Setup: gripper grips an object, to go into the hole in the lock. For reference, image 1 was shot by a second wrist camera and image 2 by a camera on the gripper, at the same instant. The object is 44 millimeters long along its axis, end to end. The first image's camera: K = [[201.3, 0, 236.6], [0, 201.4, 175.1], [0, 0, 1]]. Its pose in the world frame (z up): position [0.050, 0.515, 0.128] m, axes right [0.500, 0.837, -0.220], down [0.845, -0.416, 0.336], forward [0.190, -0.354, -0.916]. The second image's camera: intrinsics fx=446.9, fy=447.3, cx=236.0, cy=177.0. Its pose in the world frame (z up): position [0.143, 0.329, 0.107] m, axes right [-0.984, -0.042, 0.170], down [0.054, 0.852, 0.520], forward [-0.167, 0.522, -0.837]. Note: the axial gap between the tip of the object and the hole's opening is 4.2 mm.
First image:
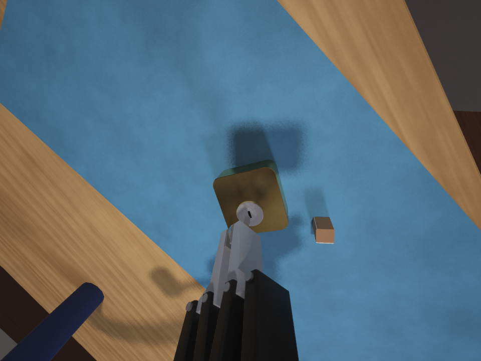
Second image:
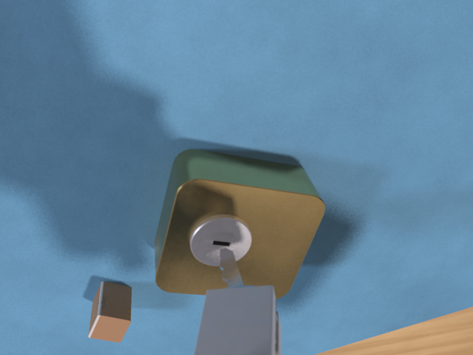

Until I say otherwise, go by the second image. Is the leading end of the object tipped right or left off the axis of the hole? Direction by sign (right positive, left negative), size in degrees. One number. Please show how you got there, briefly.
Leading end at (223, 250)
20 mm back along its center line: (234, 287)
If it were straight, that would be at (231, 287)
The difference has a component of 2.5 px right
At about 2.81 px/mm, that's 2.5 / 2.81 = 0.9 mm
Its tail end leans asin(0.9 / 20) = 3° that way, so its leading end points left
So: -3

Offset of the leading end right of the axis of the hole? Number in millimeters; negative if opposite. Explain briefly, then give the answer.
Leading end at (223, 250), hole at (221, 243)
Gap along the axis ≈ 4.2 mm
Pushed straight in, it lands at (221, 243)
Its miss has a component of 0.3 px right
Scale that way ≈ 2.5 px/mm
Offset = 0.3 / 2.5 = 0.1 mm
So: 0.1

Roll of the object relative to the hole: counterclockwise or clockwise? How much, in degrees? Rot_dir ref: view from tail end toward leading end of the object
26° counterclockwise

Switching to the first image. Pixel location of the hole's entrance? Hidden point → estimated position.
(249, 214)

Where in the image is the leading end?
(248, 216)

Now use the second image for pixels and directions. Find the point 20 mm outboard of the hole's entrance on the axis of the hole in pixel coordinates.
(229, 278)

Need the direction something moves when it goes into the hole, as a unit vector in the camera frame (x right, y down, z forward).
[-0.17, -0.52, 0.84]

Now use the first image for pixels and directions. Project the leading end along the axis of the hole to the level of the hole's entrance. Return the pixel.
(249, 214)
